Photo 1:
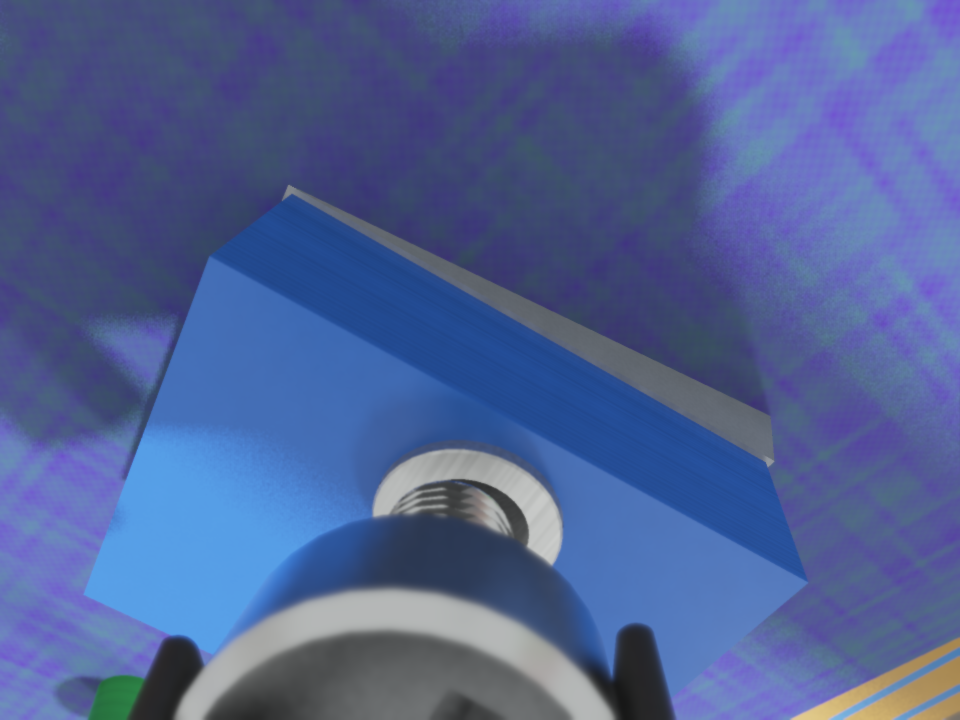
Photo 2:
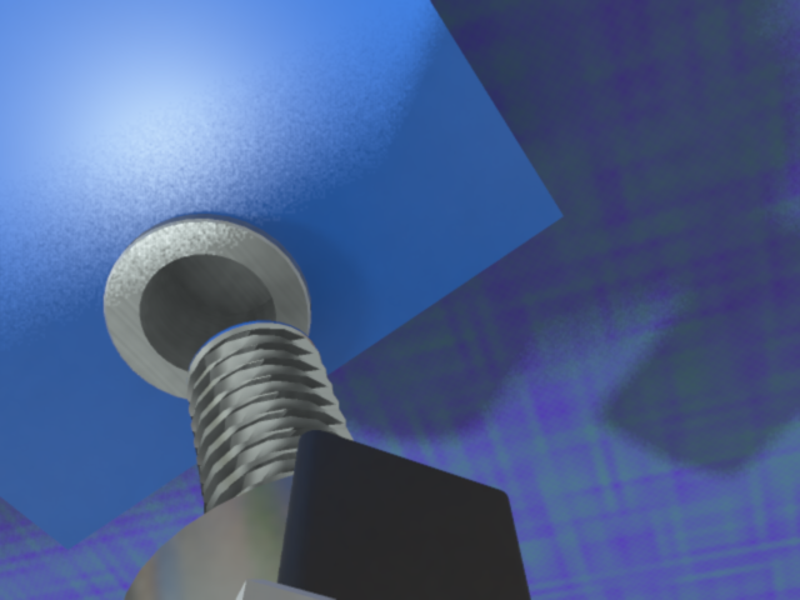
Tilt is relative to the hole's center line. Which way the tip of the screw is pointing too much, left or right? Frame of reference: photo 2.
It points too much to the left.
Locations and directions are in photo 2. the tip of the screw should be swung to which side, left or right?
right
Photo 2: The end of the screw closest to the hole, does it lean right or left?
It leans left.
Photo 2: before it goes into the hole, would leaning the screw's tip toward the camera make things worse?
yes
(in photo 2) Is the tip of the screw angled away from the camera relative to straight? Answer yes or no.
no
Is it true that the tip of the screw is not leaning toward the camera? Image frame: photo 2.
No
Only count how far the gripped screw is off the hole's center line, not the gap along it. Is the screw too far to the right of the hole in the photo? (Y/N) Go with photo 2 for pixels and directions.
Y
